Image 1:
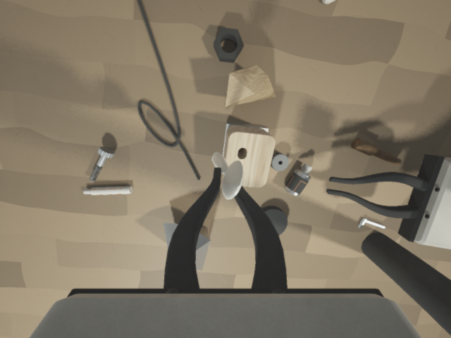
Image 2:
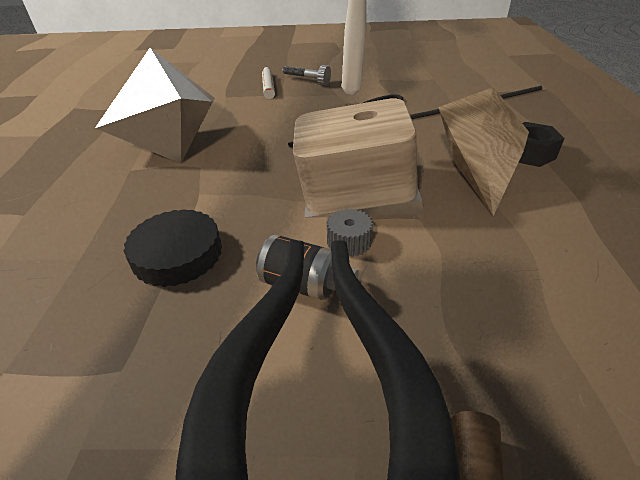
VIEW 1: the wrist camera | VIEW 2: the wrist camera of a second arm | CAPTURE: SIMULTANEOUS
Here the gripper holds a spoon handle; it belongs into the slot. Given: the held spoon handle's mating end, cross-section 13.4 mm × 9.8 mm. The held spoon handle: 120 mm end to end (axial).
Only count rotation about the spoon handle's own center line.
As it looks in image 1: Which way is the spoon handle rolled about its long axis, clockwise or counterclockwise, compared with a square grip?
Clockwise
